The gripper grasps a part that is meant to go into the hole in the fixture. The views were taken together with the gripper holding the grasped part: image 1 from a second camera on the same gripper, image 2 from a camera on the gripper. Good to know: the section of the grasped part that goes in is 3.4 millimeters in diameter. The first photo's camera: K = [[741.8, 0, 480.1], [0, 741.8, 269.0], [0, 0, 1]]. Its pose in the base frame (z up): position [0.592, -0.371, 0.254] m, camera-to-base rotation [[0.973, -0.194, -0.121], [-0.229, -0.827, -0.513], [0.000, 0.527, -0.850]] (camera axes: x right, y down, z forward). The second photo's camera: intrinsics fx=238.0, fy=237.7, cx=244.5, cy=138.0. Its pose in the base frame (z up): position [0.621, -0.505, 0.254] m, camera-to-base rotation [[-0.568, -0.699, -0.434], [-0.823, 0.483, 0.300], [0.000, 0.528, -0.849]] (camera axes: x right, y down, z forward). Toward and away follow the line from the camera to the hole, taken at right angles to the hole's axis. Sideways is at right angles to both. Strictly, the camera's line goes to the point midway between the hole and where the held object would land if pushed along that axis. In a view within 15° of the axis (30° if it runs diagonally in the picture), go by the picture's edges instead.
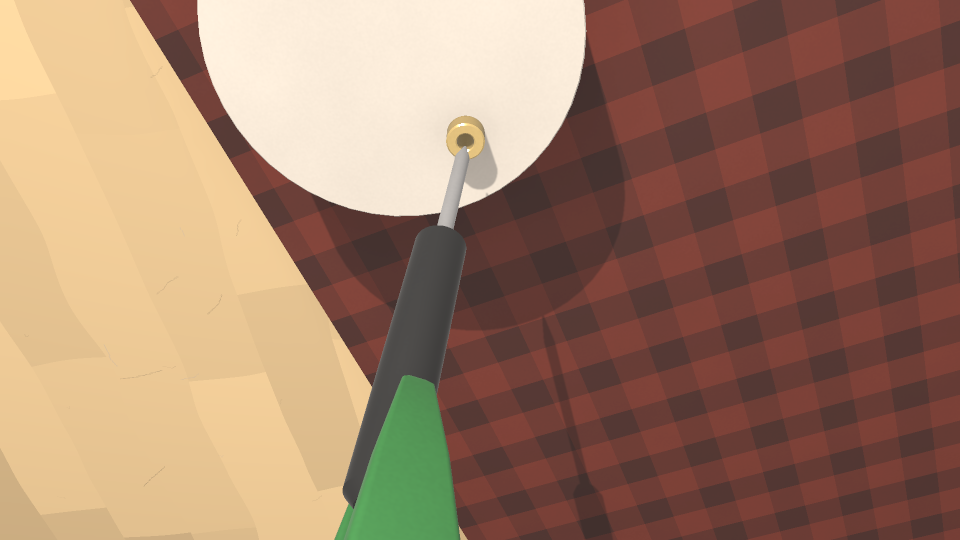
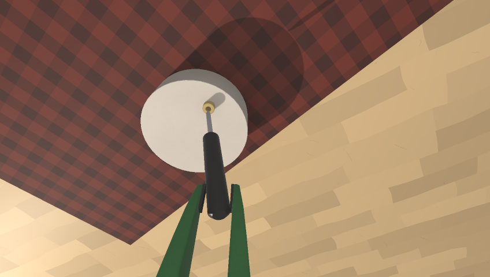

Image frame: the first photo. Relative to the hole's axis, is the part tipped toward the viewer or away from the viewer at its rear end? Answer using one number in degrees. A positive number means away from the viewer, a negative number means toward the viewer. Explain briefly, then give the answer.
Leading end at (465, 146)
50 mm back along its center line: (431, 283)
If it were straight, that would be at (460, 252)
The difference has a component of 34.9 px away from the viewer
At about 4.56 px/mm, that's 34.9 / 4.56 = 7.7 mm
Its rear end leans asin(7.7 / 50) = 9° that way, so its leading end points toward the viewer
Final answer: 9

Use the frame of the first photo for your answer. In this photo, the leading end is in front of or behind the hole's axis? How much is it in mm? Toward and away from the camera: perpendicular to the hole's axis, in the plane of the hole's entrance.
0.0 mm

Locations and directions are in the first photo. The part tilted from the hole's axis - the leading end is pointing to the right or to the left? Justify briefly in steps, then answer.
Leading end at (465, 146)
50 mm back along its center line: (431, 283)
If it were straight, that would be at (460, 252)
The difference has a component of 27.9 px to the left
At about 5.37 px/mm, that's 27.9 / 5.37 = 5.2 mm
Its rear end leans asin(5.2 / 50) = 6° that way, so its leading end points to the right
Final answer: Right
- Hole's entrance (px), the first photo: (465, 142)
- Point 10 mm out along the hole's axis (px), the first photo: (464, 158)
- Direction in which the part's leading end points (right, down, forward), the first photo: [0.11, -0.64, 0.76]
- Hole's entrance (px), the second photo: (208, 109)
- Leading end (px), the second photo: (207, 110)
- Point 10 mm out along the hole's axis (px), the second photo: (206, 114)
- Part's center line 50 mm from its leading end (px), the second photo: (212, 149)
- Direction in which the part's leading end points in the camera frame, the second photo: [-0.18, -0.56, 0.81]
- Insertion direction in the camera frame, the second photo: [0.00, -0.53, 0.85]
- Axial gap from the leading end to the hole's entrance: 2.7 mm
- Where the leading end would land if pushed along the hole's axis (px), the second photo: (208, 109)
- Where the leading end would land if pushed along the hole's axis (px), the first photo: (465, 142)

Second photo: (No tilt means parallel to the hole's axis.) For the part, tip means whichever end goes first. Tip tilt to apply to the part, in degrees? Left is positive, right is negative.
-11°

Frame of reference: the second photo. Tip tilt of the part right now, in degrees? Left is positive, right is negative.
+11°
